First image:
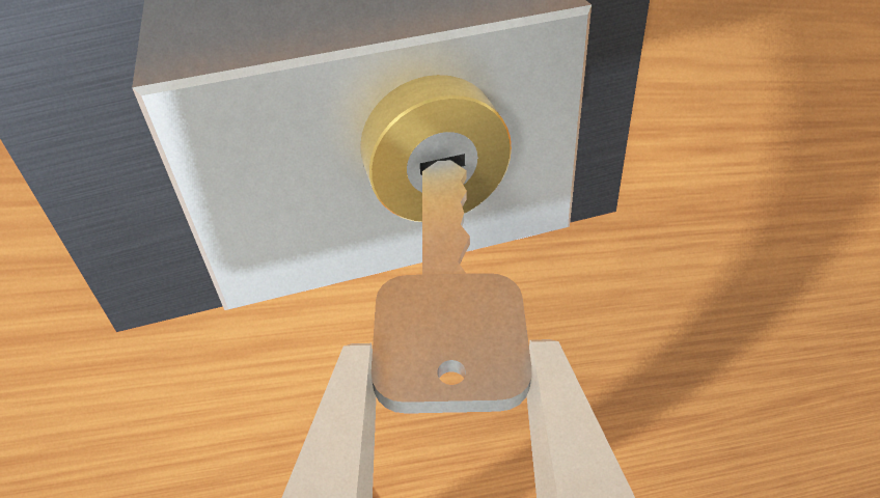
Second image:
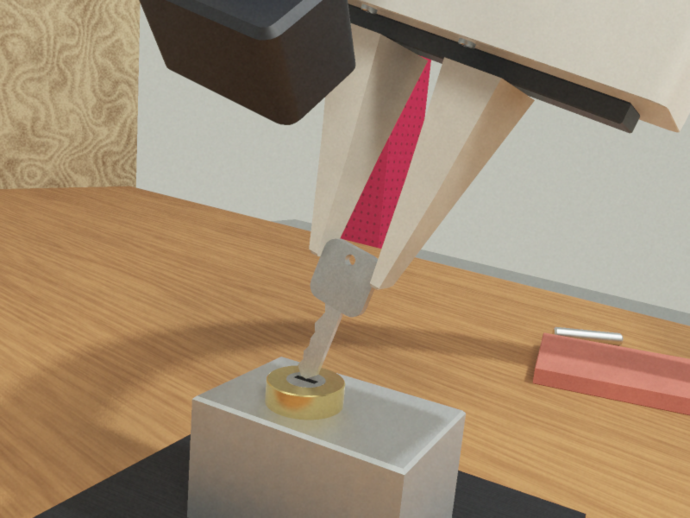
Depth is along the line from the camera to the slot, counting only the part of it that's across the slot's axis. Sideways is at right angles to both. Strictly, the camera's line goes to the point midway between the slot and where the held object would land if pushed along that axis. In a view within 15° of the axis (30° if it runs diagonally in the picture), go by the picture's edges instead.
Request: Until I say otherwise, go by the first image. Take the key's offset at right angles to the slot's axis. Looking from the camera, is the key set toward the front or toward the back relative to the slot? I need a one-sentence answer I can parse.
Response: It is set toward the front.

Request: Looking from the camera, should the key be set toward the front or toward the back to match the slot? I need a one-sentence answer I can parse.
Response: It should be set toward the back.

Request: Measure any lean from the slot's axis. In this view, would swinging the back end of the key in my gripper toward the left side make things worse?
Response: Yes

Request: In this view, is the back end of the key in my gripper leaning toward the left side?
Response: Yes

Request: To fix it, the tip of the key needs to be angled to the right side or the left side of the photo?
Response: It needs to be angled to the left side.
